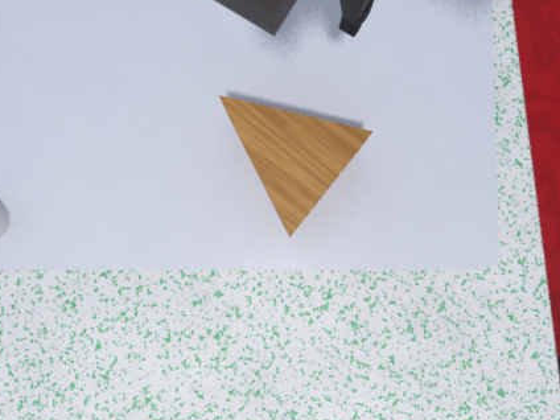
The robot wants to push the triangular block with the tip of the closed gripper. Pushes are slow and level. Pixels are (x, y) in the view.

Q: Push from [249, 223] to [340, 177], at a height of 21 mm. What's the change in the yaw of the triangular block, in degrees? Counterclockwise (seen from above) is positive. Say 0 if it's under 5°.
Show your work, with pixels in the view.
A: In the view, it goes mostly right.
The center of mass is at [293, 162].
The push's line passes below the center of mass.
Pushing right, below the center of mass, turns it counterclockwise.
Answer: 61
